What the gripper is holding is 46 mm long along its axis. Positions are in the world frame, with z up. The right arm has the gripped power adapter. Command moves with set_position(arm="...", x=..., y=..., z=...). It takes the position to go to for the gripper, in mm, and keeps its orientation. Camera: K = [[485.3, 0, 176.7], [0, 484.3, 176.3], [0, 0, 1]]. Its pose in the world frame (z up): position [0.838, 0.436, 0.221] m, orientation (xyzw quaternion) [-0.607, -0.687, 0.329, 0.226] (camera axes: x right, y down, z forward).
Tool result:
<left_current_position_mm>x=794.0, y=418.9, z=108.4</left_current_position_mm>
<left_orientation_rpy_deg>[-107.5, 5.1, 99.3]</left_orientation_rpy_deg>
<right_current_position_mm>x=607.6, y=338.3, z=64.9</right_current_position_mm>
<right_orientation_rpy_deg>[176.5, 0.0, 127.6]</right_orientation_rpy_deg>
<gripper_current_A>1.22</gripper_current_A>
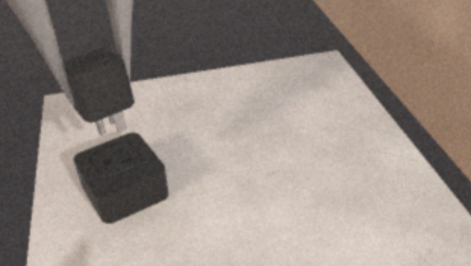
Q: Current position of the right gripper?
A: x=607.6, y=338.3, z=64.9
